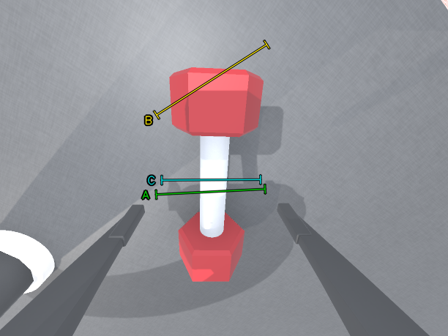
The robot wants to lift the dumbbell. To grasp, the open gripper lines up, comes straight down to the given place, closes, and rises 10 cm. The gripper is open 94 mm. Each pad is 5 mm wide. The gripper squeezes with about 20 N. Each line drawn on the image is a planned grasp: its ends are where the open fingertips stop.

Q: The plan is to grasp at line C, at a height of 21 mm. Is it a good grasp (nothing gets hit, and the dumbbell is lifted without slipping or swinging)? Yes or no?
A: Yes
